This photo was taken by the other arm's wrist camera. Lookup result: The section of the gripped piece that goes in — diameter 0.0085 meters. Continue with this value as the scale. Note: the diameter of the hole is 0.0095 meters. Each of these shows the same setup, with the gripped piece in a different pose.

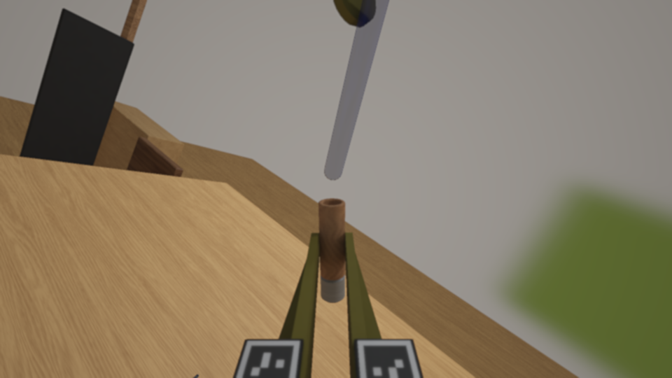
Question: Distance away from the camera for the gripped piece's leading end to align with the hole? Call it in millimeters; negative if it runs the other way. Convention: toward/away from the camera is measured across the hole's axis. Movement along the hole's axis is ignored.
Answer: 5

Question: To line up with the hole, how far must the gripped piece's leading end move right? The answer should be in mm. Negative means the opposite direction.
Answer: 0

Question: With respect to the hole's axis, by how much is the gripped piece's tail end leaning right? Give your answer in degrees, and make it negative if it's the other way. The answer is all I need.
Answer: 13
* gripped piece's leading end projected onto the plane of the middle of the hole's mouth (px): (331, 205)

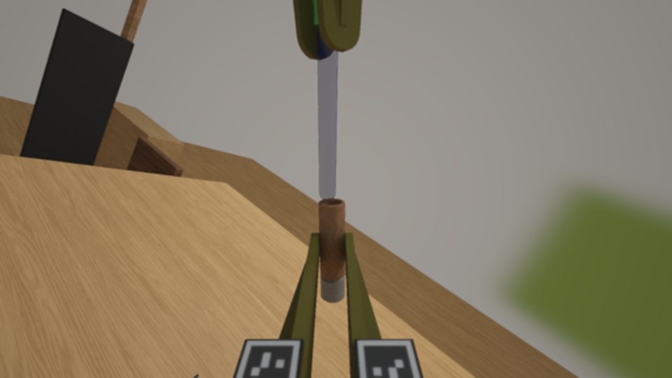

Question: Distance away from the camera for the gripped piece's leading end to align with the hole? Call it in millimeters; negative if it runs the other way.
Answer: -3

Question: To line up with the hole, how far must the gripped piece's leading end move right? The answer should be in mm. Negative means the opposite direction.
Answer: 2

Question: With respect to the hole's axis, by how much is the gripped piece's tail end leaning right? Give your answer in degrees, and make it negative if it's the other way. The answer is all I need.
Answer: 1
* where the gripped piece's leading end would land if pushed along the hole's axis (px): (327, 200)

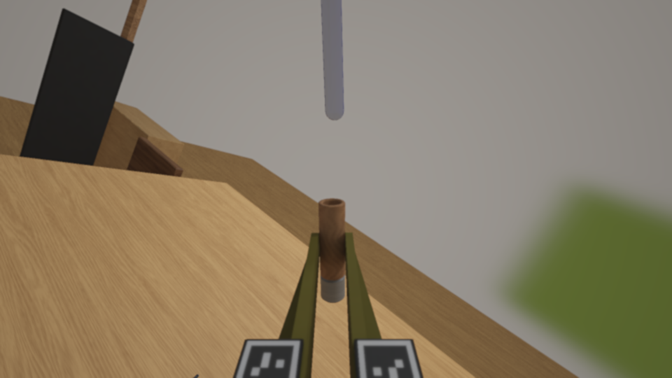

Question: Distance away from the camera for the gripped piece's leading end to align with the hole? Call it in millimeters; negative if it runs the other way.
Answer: 3

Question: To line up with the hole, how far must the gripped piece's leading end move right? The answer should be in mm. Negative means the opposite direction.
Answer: -2

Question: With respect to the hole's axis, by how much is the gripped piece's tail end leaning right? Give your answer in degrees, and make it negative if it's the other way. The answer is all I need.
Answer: -1
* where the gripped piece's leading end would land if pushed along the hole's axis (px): (335, 203)

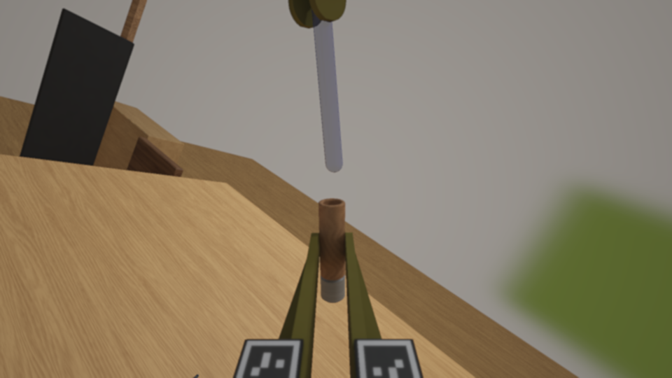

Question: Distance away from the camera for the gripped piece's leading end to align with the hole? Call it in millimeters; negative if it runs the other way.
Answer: 0

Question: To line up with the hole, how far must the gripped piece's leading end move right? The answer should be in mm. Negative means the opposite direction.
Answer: -2

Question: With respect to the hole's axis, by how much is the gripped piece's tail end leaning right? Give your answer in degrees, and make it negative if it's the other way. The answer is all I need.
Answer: -4
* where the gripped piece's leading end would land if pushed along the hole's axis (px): (335, 202)

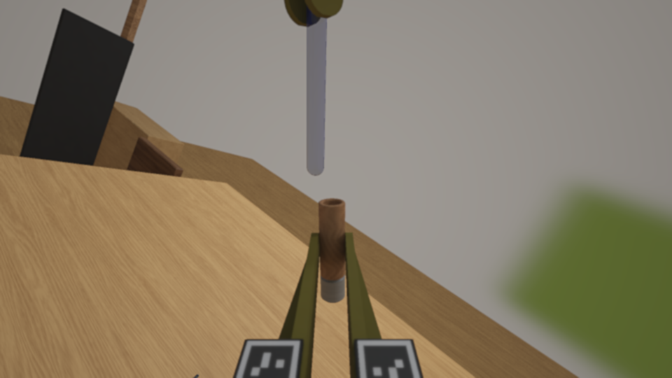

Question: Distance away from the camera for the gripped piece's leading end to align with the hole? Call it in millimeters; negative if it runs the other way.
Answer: -1

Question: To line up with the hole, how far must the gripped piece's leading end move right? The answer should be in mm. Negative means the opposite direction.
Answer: 8

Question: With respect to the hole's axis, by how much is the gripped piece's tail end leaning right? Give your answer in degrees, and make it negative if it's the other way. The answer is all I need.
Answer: 2
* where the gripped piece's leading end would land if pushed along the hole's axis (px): (316, 201)
